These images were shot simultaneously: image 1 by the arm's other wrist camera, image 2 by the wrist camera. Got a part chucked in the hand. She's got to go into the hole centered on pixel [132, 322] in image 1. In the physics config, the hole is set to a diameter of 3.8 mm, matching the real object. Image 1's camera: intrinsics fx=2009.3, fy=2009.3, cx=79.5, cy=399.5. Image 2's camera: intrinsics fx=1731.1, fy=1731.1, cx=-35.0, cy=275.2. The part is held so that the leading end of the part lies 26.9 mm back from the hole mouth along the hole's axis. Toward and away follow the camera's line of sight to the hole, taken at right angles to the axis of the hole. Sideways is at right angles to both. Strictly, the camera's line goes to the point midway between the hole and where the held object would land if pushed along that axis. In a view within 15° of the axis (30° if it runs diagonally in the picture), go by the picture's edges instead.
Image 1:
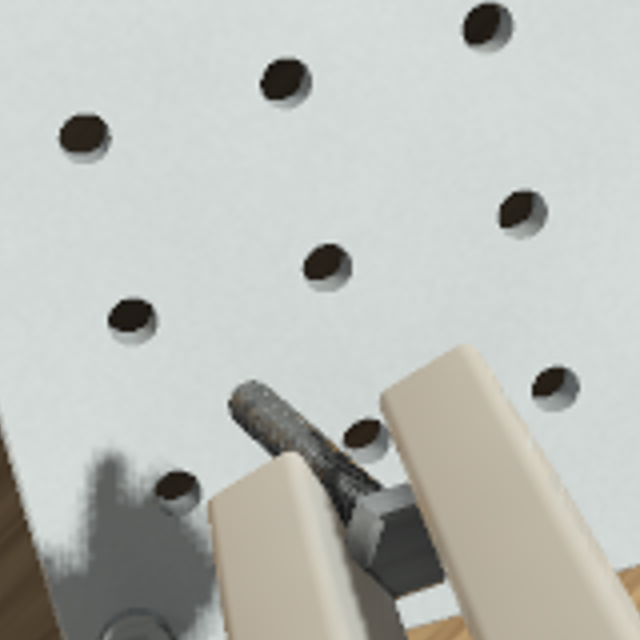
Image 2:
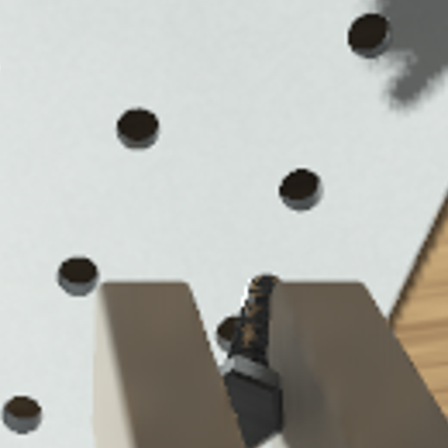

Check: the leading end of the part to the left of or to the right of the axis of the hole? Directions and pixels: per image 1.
right
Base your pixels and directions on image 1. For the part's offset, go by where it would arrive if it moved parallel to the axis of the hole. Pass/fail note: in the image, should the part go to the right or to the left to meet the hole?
To the left
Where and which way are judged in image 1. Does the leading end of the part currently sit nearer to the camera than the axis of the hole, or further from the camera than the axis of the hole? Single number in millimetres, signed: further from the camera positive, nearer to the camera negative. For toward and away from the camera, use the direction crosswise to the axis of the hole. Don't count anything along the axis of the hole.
-1.0
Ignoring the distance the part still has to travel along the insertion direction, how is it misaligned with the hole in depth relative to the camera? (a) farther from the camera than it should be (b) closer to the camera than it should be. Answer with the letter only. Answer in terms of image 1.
b
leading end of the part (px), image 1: (250, 402)
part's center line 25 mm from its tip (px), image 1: (408, 546)
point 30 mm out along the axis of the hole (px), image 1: (190, 467)
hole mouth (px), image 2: (301, 190)
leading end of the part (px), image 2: (266, 292)
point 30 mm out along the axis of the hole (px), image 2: (343, 308)
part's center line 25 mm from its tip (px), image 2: (239, 410)
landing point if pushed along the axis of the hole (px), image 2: (242, 190)
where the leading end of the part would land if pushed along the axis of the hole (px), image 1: (188, 282)
